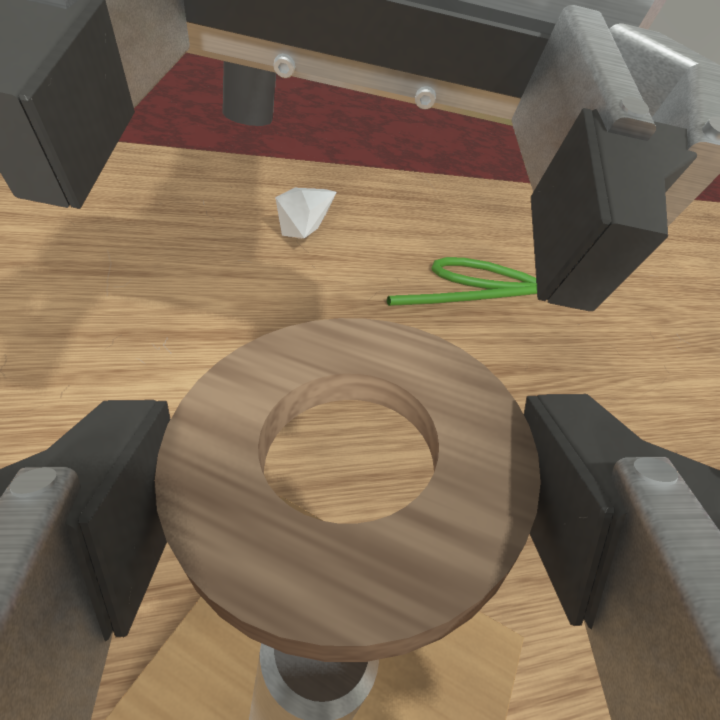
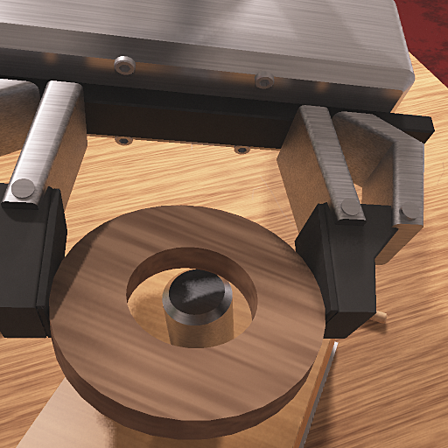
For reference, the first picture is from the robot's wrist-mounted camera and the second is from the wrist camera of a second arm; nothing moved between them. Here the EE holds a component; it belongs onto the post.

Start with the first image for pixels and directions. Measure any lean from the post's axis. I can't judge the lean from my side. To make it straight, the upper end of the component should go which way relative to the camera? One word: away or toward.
away
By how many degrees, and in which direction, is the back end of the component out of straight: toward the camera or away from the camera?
7.0°, toward the camera
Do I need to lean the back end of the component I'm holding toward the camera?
No.
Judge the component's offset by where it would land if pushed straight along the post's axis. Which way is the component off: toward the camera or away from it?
Away from the camera, 20 mm.
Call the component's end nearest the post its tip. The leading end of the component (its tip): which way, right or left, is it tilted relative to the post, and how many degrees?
Right, 8.9°
